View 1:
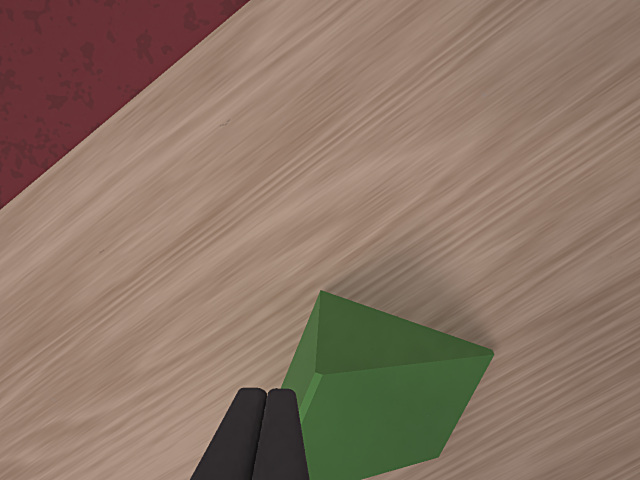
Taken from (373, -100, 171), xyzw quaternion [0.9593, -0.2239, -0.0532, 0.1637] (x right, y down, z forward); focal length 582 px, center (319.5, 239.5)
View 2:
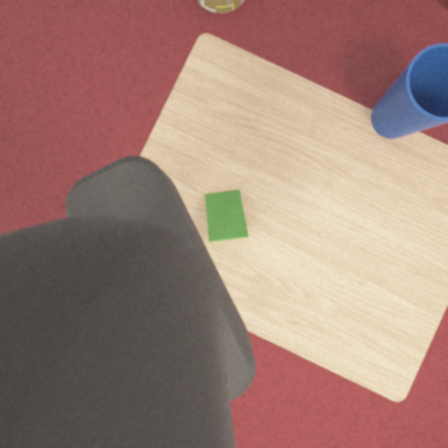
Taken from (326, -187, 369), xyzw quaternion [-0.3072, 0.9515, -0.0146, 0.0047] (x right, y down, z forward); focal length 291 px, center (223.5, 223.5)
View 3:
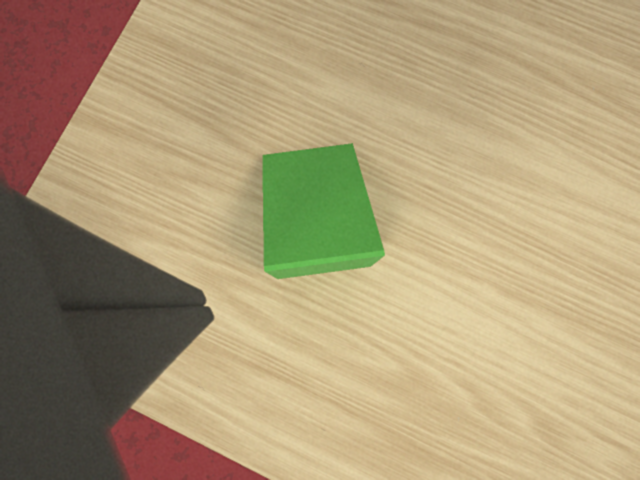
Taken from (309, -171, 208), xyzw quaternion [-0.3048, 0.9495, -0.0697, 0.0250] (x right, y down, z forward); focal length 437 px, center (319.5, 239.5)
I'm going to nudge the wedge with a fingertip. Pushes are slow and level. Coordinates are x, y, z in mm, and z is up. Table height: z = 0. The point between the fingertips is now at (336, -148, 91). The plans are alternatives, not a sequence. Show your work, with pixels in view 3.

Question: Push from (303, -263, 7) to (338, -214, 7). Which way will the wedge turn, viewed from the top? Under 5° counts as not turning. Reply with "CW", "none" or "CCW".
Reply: Center of mass: (317, 222)
Path: (444, 153) to (325, 194)
Looking along the push, its line passes 14 mm right of the center of mass.
Pushing on the right turns it counterclockwise.
Answer: CCW

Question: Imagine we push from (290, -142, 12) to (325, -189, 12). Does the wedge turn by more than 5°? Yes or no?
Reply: Center of mass: (317, 222)
Path: (320, 386) to (317, 251)
The line of the push goes through the center of mass.
That leaves almost no lever to turn it.
Answer: No
